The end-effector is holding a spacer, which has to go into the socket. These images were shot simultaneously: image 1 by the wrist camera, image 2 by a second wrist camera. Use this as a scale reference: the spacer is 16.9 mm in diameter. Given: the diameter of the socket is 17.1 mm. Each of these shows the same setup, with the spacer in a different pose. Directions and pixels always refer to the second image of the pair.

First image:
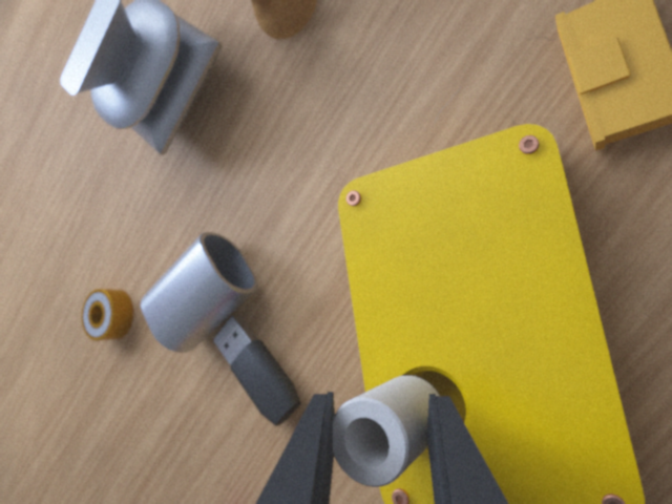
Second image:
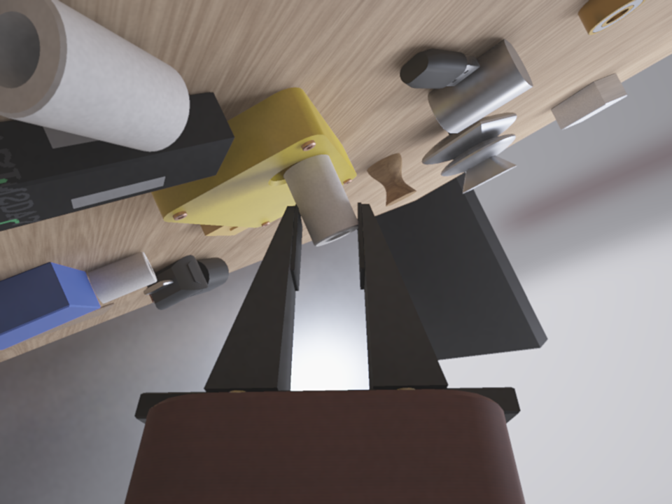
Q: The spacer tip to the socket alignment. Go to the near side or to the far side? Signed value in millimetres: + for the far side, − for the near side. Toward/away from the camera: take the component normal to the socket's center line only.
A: 1.2
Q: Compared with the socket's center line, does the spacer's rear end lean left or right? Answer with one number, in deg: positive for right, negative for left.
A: -2
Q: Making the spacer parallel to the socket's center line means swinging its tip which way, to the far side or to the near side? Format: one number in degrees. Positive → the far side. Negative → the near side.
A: -2
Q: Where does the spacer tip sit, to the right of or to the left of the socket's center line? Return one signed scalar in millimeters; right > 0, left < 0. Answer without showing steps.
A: 4.5
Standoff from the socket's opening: 0.5 mm

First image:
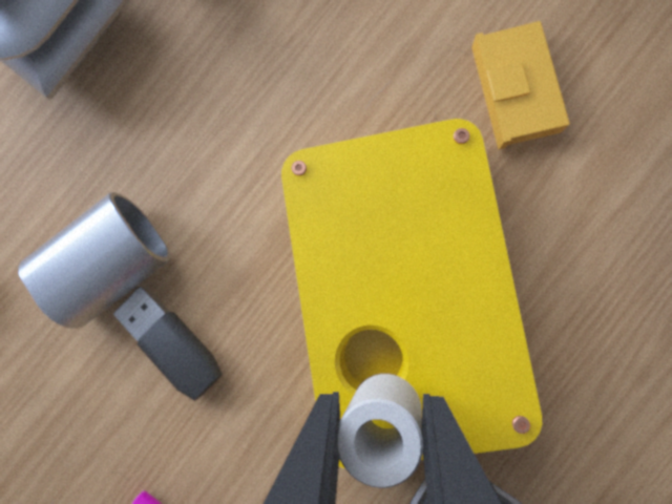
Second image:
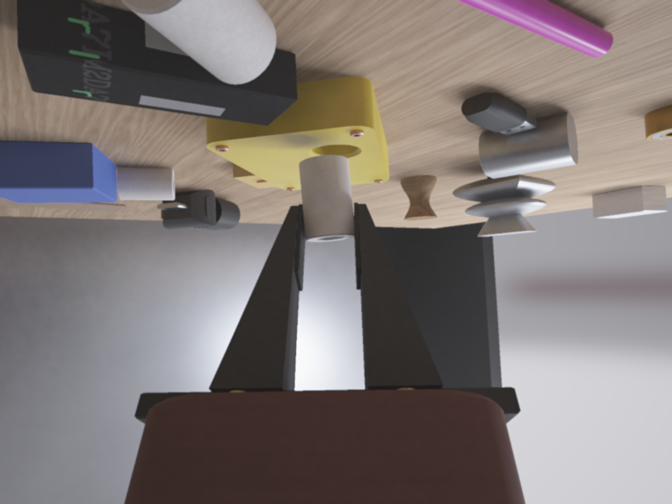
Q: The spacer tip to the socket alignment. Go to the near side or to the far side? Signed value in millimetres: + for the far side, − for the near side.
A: 10.3
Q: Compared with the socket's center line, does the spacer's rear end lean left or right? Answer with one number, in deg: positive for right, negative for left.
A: 3
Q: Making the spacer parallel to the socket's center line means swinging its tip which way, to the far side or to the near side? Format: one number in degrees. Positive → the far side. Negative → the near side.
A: -2
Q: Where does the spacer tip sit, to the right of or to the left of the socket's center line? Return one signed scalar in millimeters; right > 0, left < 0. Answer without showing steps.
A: -4.3
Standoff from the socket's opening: 6.3 mm
